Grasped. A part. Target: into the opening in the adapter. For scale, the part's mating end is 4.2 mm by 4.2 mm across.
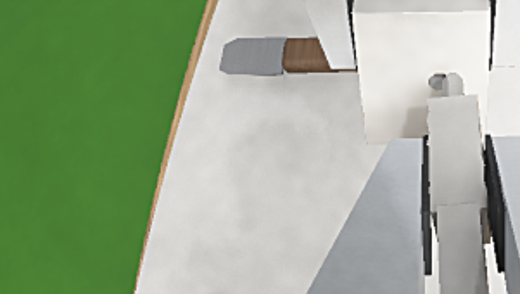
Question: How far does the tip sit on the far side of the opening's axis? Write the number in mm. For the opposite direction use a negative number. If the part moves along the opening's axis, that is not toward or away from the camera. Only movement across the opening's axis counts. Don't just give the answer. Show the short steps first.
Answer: Tip at (452, 77), opening at (439, 82)
Gap along the axis ≈ 5.5 mm
Pushed straight in, it lands at (451, 60)
Its miss has a component of 20.9 px nearer to the camera
Scale that way ≈ 3.69 px/mm
Offset = 20.9 / 3.69 = 5.7 mm
Answer: -5.7

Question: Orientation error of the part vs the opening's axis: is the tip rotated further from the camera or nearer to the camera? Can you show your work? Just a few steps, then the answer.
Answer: If it were straight, the part would be seen about 39° from end-on
It's seen about 41° from end-on
Its tail end leans 41 - 39 = 2° further from the camera, so its tip points nearer to the camera
Answer: Nearer

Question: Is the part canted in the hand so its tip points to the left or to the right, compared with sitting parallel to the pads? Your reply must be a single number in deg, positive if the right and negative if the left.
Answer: 0

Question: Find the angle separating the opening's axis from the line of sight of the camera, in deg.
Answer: 39°

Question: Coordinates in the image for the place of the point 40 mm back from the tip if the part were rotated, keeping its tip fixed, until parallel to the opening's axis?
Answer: (462, 232)

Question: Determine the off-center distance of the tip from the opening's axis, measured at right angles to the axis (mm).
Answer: 6.3 mm

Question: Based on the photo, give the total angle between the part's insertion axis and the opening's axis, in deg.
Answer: 3°
